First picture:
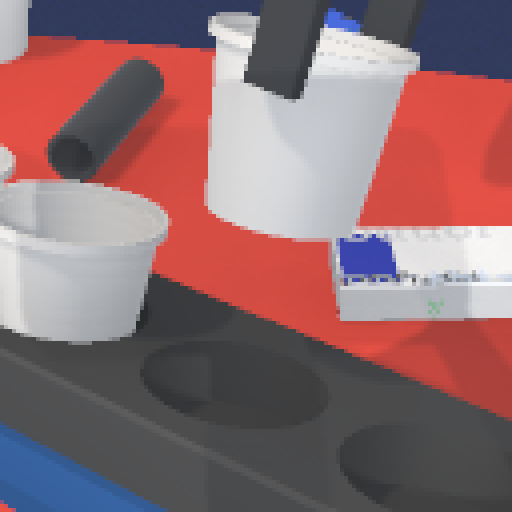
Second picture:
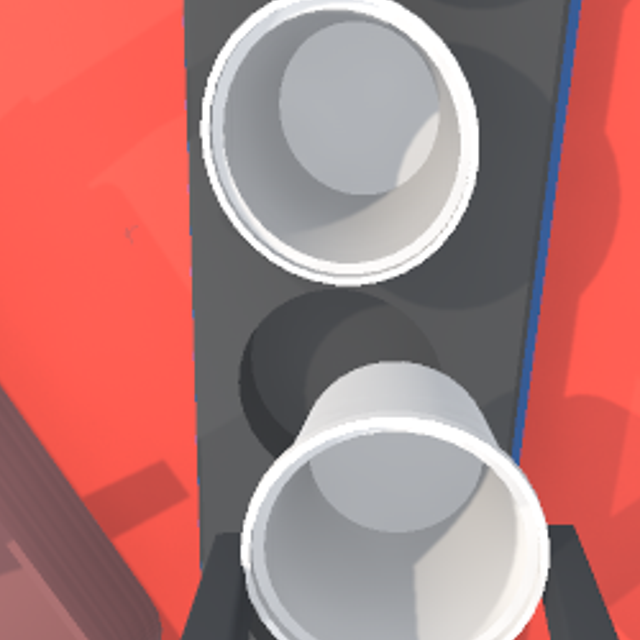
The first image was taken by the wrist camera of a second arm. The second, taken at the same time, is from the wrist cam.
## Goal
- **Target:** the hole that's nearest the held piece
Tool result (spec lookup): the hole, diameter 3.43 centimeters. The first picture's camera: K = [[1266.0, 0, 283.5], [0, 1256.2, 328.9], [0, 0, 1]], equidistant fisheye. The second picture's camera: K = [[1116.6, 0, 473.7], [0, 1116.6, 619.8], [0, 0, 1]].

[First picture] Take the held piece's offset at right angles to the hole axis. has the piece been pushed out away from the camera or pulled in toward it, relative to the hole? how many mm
pushed out away from the camera, 10.4 mm
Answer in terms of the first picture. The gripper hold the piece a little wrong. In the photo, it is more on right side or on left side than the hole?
Right side
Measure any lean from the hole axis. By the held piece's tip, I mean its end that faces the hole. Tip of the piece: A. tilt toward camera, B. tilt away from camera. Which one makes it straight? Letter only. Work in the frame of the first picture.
B
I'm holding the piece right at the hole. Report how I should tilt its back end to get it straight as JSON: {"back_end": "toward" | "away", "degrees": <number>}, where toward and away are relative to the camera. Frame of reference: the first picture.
{"back_end": "toward", "degrees": 2.6}
